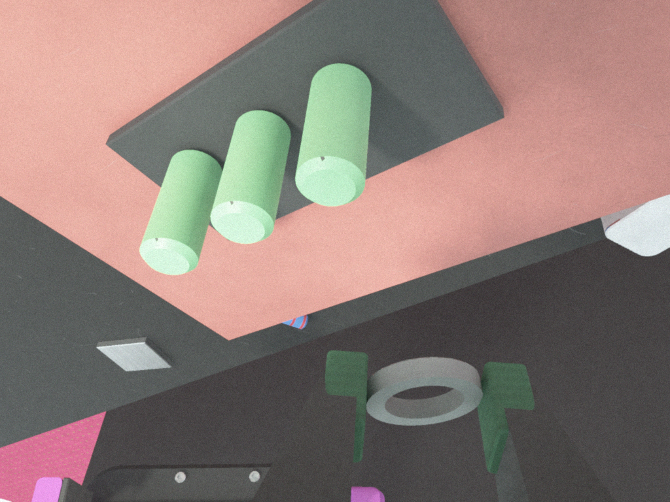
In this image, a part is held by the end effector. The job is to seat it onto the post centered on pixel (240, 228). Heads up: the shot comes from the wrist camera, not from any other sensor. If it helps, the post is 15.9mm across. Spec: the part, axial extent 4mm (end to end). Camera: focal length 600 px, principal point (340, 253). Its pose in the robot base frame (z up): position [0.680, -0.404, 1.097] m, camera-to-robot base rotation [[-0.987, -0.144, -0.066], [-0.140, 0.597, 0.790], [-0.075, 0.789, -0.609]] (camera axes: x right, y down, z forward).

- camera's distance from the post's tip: 15.0 cm
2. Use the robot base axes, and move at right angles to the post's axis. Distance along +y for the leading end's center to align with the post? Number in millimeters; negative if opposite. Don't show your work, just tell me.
4
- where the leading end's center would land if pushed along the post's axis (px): (420, 244)
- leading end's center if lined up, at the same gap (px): (209, 364)
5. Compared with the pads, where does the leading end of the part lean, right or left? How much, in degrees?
left, 7 degrees
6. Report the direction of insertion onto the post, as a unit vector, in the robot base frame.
[0.00, 0.00, -1.00]
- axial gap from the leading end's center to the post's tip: 37 mm
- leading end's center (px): (421, 383)
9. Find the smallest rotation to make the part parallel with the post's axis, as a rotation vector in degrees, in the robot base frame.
[-1, 7, 0]
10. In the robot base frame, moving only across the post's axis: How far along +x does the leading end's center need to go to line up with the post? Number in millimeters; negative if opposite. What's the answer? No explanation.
44
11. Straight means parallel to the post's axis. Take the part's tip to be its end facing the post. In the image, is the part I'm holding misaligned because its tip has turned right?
No
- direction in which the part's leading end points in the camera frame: [-0.05, -0.79, 0.61]
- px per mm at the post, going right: 4.1
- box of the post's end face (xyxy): [217, 212, 264, 243]
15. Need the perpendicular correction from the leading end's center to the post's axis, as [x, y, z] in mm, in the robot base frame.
[44.3, 4.0, 0.0]
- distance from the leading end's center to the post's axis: 44 mm
